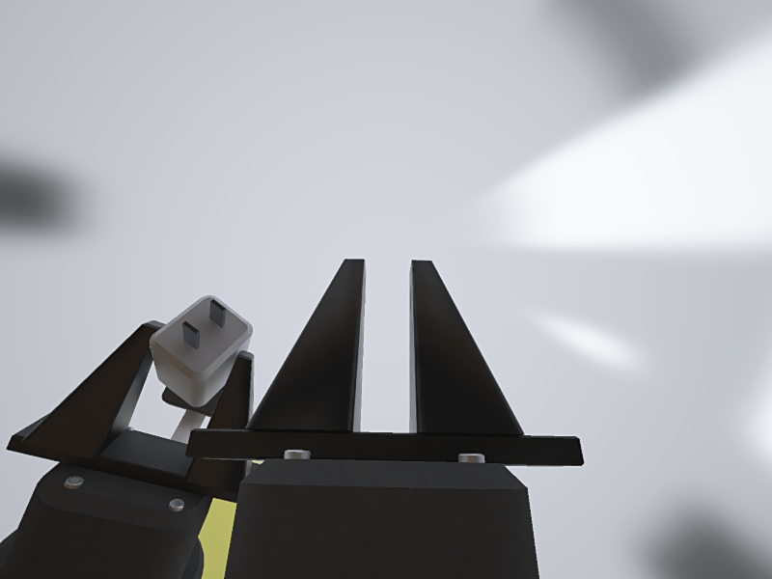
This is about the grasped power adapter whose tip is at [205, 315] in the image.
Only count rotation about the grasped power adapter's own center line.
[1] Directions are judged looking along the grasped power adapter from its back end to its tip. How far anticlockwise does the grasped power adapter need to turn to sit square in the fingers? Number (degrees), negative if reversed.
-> -21
